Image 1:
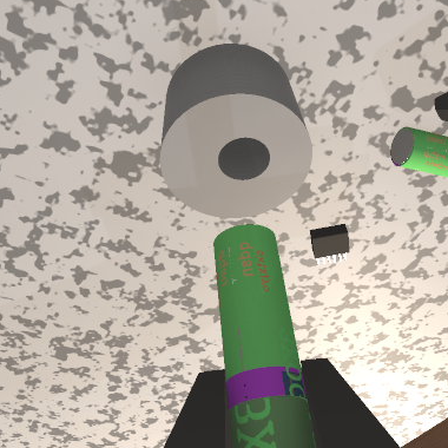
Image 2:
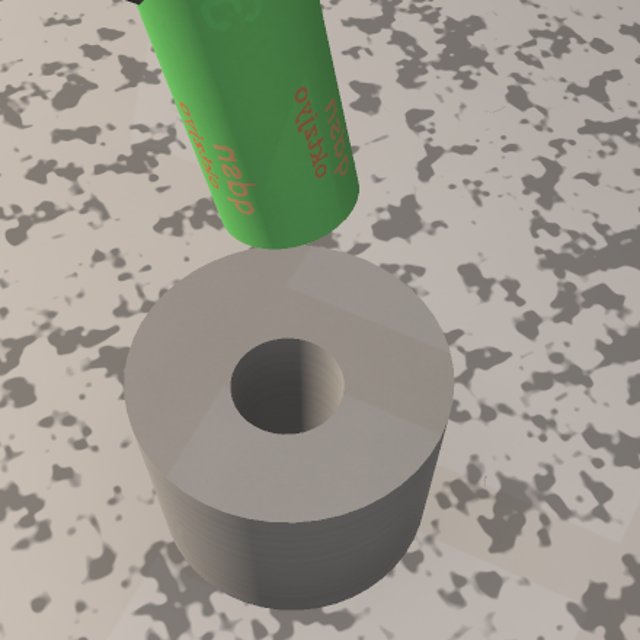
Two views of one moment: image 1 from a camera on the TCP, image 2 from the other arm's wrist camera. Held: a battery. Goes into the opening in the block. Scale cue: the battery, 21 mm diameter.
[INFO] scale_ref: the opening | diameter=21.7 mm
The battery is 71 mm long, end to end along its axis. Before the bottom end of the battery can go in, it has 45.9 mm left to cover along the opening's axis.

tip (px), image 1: (244, 240)
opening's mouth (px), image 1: (244, 159)
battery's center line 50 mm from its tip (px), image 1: (267, 402)
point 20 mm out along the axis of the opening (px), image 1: (248, 190)
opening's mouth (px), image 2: (287, 384)
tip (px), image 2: (289, 199)
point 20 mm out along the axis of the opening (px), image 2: (284, 322)
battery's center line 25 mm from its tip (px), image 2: (243, 47)
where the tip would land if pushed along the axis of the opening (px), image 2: (295, 369)
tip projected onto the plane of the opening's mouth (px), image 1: (234, 161)

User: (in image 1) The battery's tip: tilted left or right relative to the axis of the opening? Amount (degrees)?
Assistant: left, 1°

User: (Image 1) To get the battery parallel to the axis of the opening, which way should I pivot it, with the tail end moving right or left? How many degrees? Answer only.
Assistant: left, 1°

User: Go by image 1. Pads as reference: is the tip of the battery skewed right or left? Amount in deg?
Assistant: left, 1°

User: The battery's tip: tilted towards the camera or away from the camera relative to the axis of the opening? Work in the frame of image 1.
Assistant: towards

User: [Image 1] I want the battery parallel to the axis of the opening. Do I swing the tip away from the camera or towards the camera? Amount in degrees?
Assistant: away, 13°
